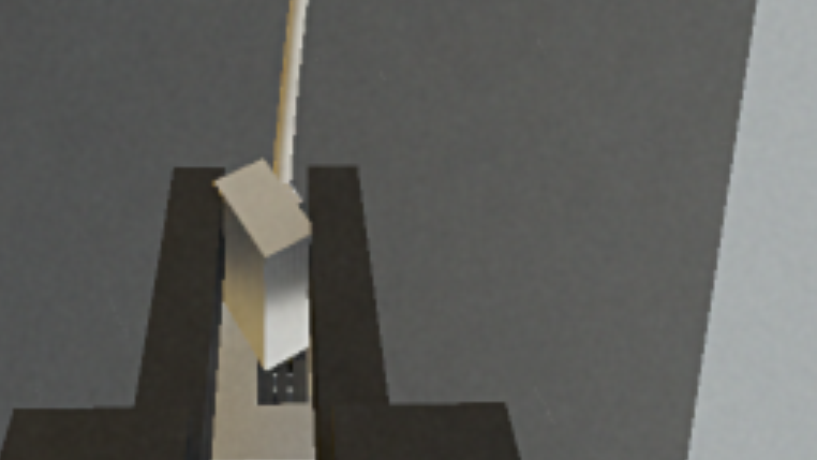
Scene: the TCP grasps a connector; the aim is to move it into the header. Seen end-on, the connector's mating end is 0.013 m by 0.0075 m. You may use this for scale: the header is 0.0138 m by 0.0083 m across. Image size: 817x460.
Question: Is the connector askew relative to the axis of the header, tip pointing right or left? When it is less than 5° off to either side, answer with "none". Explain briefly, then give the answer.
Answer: Tip at (265, 325)
20 mm back along its center line: (264, 244)
If it were straight, that would be at (264, 244)
The difference has a component of 0.0 px left
At about 6.95 px/mm, that's 0.0 / 6.95 = 0.0 mm
Its tail end leans asin(0.0 / 20) = 0° that way
Answer: none

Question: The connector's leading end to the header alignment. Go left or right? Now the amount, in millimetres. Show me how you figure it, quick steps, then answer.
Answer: Tip at (265, 325), header at (282, 362)
Gap along the axis ≈ 10.3 mm
Pushed straight in, it lands at (265, 362)
Its miss has a component of 17.2 px left
Scale that way ≈ 6.22 px/mm
Offset = 17.2 / 6.22 = 2.8 mm
Answer: Right, 2.8 mm

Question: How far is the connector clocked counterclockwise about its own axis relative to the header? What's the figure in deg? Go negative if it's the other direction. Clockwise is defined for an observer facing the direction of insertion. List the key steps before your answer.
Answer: Across its tip, its midline runs from (244, 337) to (286, 314)
Matched to the header, that would run from (241, 325) to (289, 325)
So it's rolled about 30° counterclockwise
Answer: 30

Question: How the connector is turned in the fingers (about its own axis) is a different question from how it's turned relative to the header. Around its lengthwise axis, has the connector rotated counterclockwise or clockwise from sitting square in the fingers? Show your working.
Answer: Across its tip, its midline runs from (244, 337) to (286, 314)
Square in the fingers, that would run from (241, 325) to (289, 325)
So it's rolled about 30° counterclockwise
Answer: Counterclockwise

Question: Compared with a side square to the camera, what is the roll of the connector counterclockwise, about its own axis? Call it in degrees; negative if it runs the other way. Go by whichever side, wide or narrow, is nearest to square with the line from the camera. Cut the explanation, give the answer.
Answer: 30
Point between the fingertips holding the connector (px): (266, 209)
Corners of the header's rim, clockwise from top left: (257, 322), (307, 322), (309, 404), (256, 404)
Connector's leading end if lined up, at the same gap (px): (283, 324)
